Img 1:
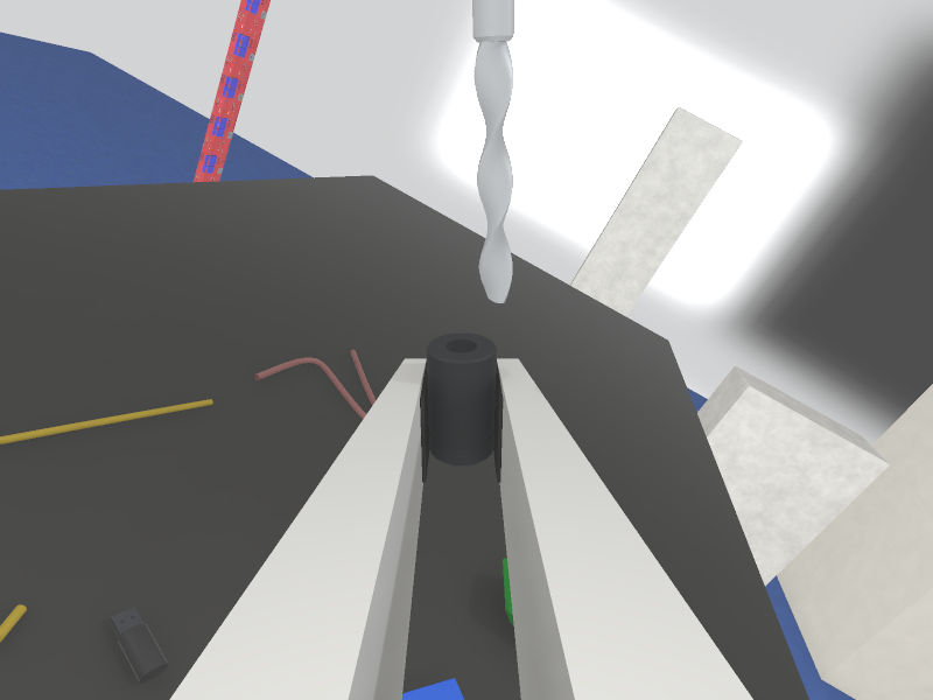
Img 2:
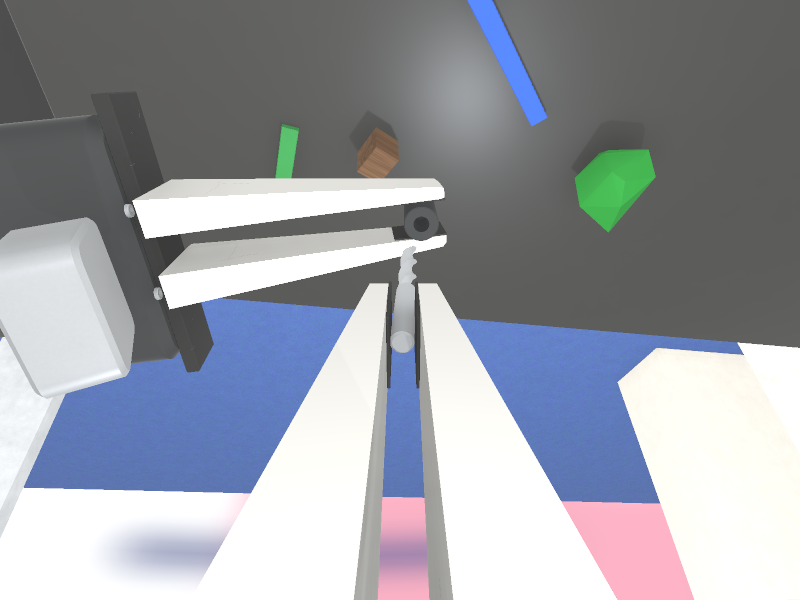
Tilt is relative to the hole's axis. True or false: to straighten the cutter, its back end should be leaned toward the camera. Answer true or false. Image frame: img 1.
false
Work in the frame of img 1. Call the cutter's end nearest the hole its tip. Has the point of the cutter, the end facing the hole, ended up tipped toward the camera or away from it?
Away from it
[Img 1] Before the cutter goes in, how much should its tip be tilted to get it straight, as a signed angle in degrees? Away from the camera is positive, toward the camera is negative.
-2°
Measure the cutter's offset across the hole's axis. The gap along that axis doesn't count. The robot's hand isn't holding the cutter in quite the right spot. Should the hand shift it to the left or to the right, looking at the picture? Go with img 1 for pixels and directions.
It should shift it to the left.
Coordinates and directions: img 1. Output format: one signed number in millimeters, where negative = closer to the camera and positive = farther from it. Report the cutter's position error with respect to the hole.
-5.1
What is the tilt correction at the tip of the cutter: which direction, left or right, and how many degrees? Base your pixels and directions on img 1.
Left, 2°
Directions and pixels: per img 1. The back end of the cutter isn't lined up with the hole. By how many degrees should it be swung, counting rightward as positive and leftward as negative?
+2°
